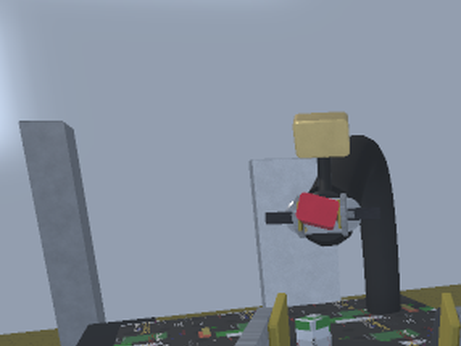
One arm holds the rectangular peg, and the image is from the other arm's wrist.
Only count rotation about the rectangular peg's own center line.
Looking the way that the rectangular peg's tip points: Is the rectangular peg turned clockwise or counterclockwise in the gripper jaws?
Counterclockwise
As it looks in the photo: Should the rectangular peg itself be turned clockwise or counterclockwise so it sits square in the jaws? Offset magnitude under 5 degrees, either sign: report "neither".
Counterclockwise
